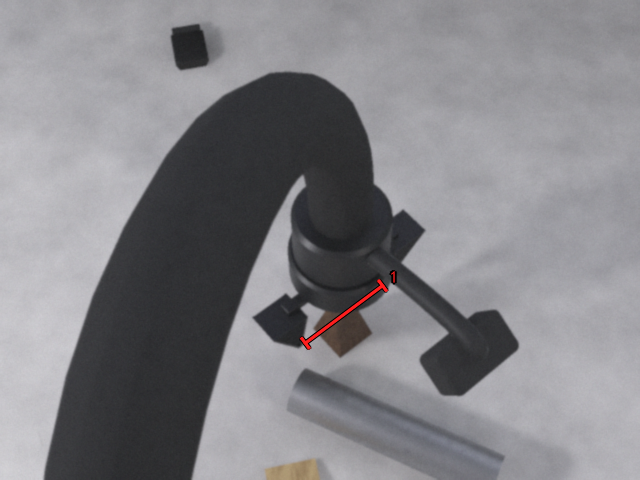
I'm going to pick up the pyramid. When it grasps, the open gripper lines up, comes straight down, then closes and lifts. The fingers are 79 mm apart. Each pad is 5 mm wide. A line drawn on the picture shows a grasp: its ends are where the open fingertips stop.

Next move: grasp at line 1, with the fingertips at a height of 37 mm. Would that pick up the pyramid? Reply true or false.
true
